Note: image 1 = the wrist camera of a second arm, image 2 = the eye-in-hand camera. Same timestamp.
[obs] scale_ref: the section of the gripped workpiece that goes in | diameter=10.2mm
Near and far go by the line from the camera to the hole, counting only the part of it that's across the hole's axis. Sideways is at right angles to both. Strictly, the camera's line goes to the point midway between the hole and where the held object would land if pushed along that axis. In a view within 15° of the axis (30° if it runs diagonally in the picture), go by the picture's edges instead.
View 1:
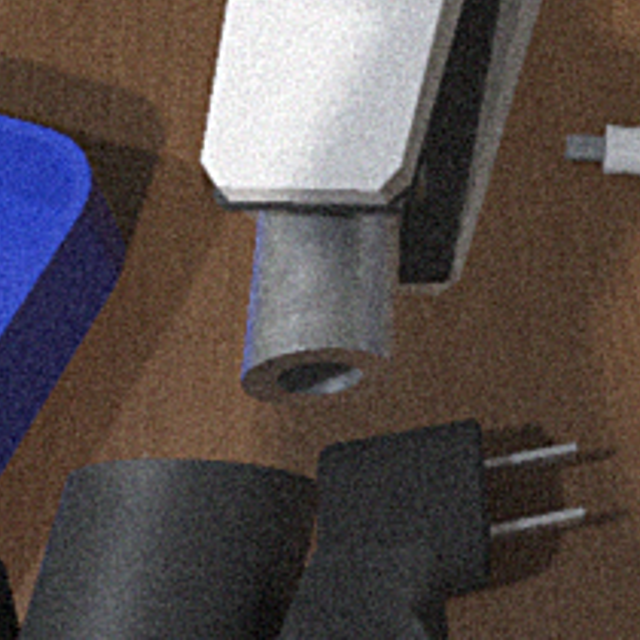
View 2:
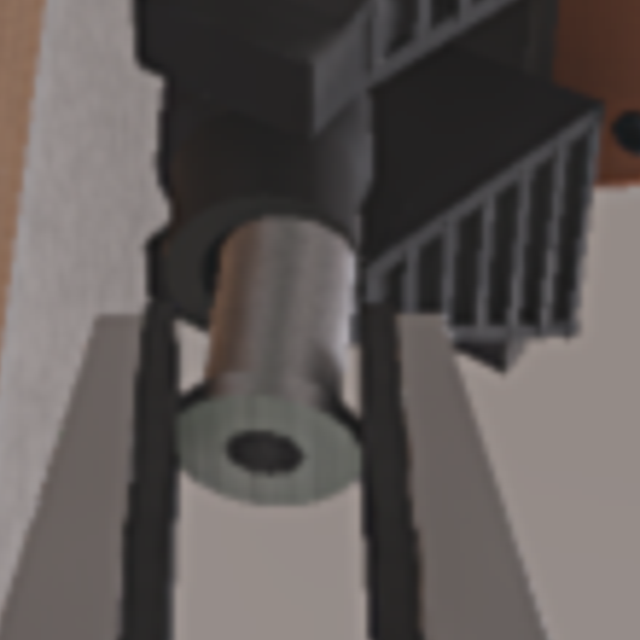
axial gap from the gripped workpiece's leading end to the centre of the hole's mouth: 7 mm
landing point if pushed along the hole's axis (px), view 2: [287, 204]
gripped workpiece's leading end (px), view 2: [288, 260]
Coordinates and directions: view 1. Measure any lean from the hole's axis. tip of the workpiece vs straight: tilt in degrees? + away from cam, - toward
-9°
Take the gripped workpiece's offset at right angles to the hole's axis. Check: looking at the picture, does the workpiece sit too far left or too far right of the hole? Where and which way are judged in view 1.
Too far right
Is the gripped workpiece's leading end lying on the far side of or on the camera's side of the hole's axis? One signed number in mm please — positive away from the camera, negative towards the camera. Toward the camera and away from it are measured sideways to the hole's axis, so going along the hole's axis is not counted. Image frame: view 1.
-4
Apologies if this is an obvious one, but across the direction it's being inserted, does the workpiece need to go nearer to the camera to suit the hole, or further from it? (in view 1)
further
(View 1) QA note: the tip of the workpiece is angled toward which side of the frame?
Right
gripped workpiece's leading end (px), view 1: [319, 378]
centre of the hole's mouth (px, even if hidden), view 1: [198, 484]
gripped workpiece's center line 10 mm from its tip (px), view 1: [328, 252]
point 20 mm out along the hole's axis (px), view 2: [264, 458]
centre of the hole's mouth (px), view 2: [264, 271]
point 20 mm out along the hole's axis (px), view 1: [265, 212]
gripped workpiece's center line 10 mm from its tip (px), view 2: [274, 368]
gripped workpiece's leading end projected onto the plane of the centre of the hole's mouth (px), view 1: [298, 476]
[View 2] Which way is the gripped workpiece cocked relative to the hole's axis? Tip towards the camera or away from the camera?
towards
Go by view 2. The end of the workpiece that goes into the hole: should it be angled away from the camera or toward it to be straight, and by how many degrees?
Away from the camera, 9°
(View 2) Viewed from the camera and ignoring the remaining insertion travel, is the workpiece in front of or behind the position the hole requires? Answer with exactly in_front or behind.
in_front
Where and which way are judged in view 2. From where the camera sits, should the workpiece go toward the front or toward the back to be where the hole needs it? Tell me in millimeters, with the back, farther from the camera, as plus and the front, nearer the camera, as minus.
+7 mm
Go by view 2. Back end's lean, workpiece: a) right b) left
b
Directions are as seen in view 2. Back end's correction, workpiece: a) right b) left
a
